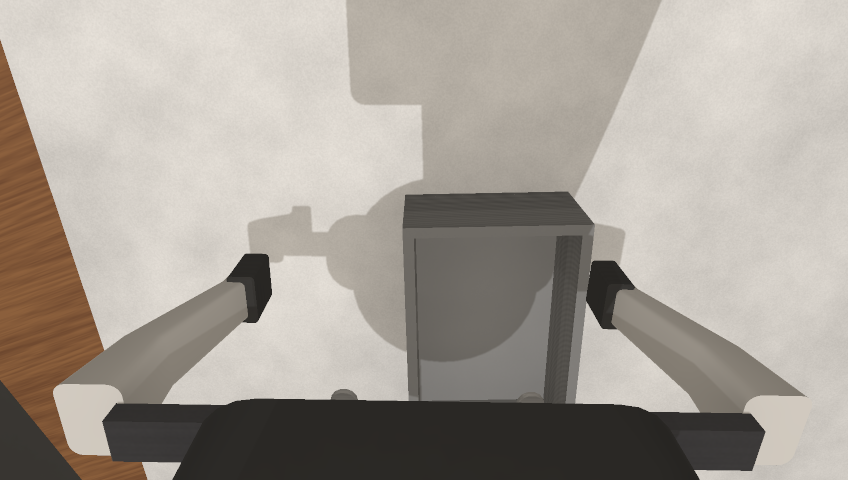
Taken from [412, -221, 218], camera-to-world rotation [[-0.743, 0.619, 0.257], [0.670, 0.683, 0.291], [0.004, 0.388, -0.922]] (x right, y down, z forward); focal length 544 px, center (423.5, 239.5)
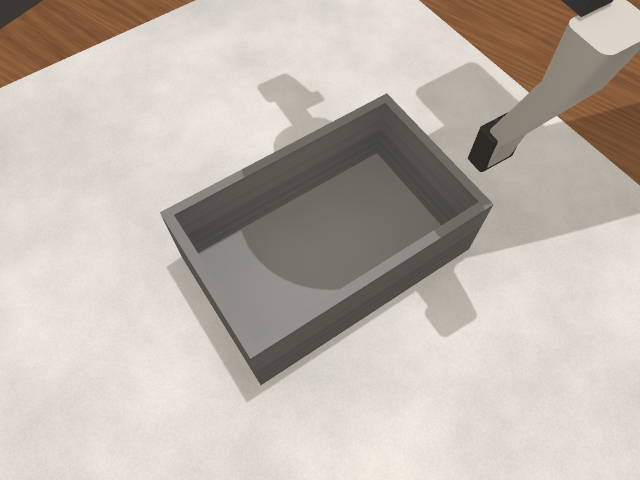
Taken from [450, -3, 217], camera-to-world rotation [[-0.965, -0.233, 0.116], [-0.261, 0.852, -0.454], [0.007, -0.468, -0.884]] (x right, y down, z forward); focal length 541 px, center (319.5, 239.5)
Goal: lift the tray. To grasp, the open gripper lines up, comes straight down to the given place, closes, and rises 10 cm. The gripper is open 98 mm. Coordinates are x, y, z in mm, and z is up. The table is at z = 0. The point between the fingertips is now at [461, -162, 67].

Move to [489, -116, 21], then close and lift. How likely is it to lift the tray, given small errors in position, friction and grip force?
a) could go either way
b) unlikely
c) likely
a
